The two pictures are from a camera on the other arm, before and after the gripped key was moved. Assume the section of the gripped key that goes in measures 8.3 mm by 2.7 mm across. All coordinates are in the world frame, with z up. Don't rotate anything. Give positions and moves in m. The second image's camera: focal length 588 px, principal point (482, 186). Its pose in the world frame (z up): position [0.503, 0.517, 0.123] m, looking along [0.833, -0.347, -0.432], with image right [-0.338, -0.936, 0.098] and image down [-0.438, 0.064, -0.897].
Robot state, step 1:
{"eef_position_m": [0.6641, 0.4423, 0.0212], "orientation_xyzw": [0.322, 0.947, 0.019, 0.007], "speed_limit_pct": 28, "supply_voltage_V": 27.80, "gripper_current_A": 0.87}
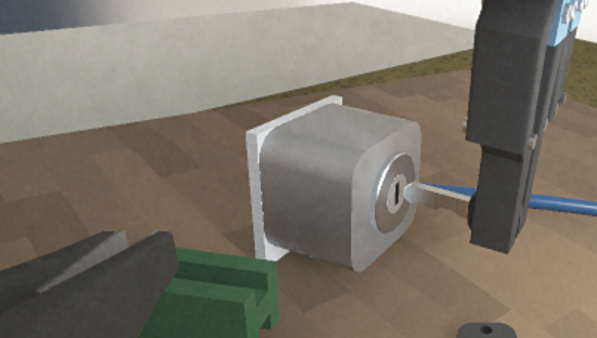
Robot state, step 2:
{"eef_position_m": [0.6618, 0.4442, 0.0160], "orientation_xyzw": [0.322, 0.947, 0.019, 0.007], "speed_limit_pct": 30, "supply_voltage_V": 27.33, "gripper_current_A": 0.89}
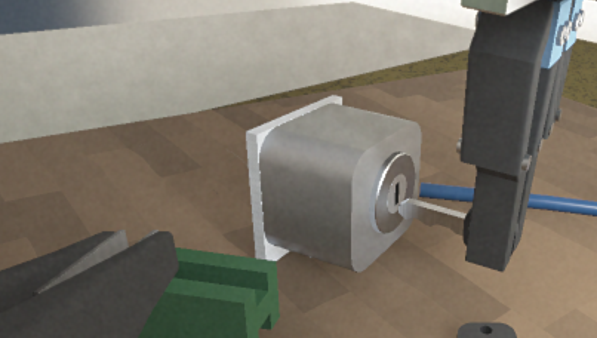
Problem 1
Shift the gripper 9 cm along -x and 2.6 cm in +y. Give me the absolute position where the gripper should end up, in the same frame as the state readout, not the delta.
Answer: [0.5718, 0.4702, 0.0160]

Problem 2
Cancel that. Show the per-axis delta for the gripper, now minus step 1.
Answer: [-0.0023, 0.0019, -0.0052]
